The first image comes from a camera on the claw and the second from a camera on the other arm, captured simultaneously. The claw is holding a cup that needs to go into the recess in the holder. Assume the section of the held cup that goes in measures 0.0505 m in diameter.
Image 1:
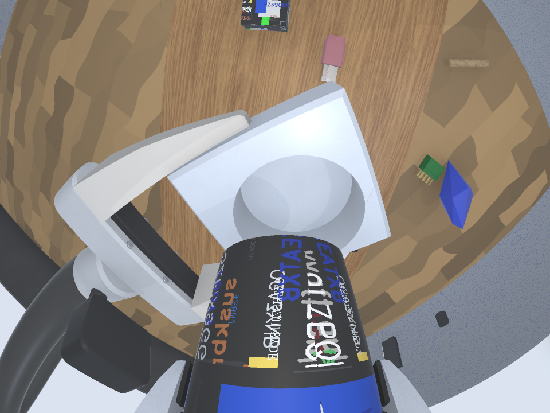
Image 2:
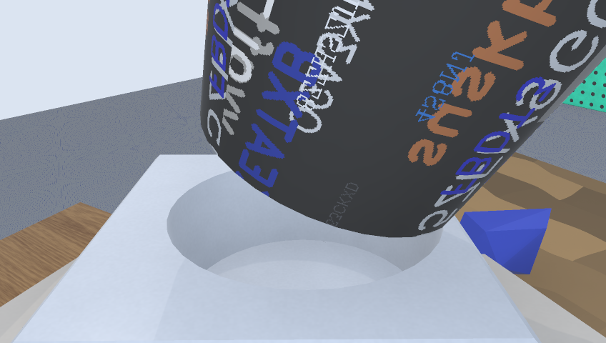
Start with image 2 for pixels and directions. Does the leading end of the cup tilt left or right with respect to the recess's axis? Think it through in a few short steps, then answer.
Leading end at [331, 146]
20 mm back along its center line: [375, 48]
If it were straight, that would be at [334, 37]
The difference has a component of 39.5 px right
At about 5.84 px/mm, that's 39.5 / 5.84 = 6.8 mm
Its tail end leans asin(6.8 / 20) = 20° that way, so its leading end points left
Answer: left
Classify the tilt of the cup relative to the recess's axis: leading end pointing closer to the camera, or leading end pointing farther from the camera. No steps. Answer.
farther
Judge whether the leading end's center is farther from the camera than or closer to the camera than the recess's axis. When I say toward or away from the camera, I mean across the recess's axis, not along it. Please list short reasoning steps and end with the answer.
Image 2: leading end at [331, 146], recess at [304, 208]
Image 1: leading end at [282, 262], recess at [299, 217]
Let g be the gap along the axis, d the offset away from image 2's camera, and s the offset to the right in image 2
s ≈ 5.5 mm
In image 2 it looks 11.8 mm out along the axis: 0.89 g + 0.45 d - 0.01 s = 11.8
In image 1 it looks -9.1 mm across the axis (right is positive): 0.96 d + 0.28 s = -9.1
Solving: g = 18.9 mm, d = -11.1 mm
Answer: closer
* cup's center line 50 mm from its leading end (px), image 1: [282, 384]
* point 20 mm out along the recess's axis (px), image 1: [302, 248]
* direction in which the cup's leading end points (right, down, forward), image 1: [0.01, -0.83, 0.56]
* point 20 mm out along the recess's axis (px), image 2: [304, 123]
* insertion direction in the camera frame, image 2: [0.00, 0.92, 0.38]
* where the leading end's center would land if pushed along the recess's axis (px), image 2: [329, 232]
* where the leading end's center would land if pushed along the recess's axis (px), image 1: [282, 233]
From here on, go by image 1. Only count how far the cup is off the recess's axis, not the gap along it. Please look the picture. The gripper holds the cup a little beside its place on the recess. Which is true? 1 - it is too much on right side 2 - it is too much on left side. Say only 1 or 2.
2
